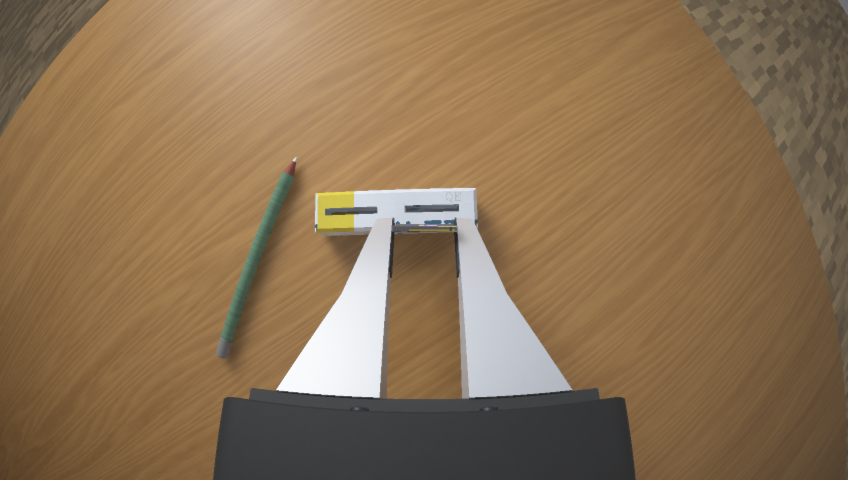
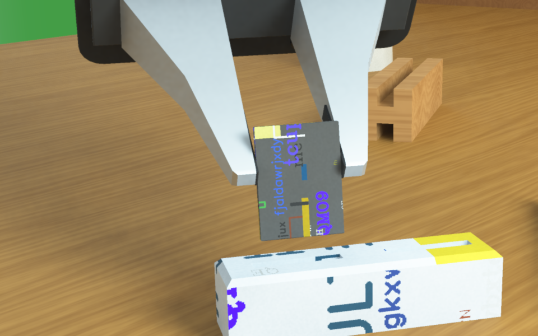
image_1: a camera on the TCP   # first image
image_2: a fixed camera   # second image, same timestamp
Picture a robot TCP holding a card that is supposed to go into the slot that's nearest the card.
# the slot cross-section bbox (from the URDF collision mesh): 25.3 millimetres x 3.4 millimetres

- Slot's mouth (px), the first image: [431, 208]
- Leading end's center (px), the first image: [424, 226]
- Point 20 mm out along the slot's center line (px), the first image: [432, 200]
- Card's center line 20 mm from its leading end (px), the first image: [424, 227]
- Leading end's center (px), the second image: [302, 236]
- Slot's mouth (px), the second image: [297, 260]
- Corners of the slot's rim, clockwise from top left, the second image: [250, 263], [339, 253], [343, 258], [253, 267]
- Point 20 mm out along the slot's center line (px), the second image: [295, 190]
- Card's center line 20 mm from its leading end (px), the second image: [298, 166]
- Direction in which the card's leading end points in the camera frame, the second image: [0.06, 0.99, 0.12]
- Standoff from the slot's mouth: 4 mm
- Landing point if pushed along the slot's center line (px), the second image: [302, 248]
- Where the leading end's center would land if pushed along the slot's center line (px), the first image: [424, 227]

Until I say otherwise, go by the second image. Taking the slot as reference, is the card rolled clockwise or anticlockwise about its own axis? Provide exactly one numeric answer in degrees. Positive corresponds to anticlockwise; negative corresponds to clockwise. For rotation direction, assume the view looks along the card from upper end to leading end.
-2

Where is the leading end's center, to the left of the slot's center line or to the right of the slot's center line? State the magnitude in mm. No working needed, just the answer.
Right, 2 mm

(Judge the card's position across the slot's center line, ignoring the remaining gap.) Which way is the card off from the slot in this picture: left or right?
right

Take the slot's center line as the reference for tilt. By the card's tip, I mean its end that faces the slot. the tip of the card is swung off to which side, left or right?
right

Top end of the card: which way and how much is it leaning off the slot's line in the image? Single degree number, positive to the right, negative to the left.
-2°

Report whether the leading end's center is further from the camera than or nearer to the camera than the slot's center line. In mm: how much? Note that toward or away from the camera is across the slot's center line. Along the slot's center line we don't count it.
Further, 9 mm

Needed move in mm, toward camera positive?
9 mm

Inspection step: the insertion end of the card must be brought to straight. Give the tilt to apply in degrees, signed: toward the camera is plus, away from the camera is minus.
-8°

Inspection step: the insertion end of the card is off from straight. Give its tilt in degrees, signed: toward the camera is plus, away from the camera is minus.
8°
